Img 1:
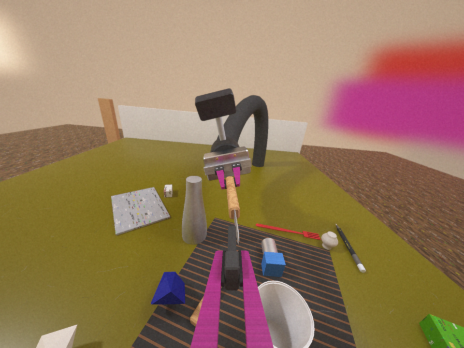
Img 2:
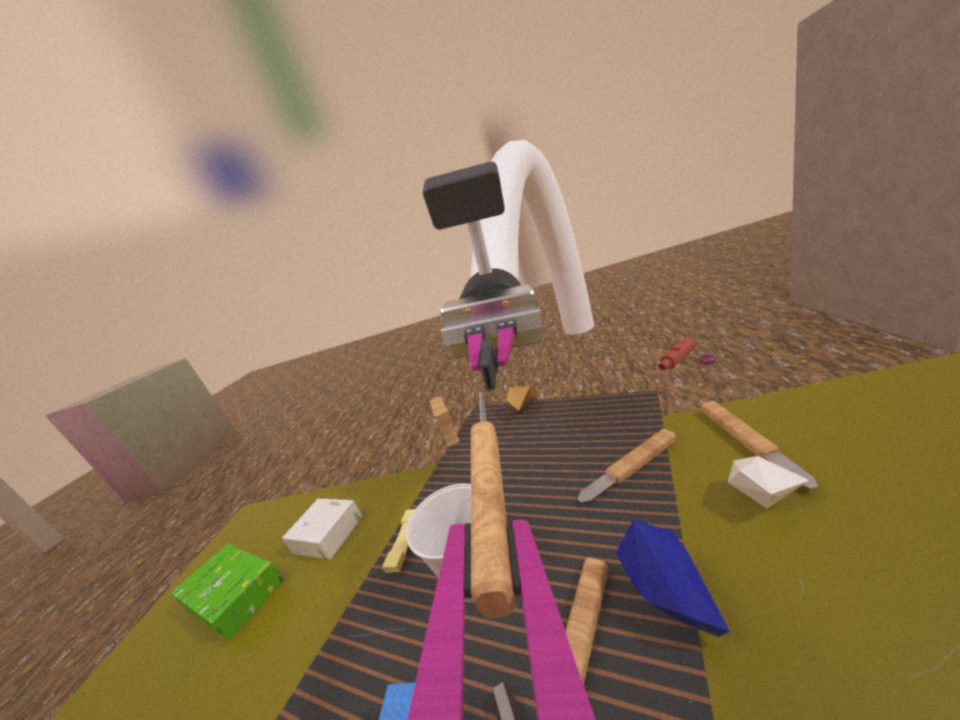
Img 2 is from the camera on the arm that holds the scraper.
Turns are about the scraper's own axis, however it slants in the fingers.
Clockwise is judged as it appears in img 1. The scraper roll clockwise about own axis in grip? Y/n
Yes
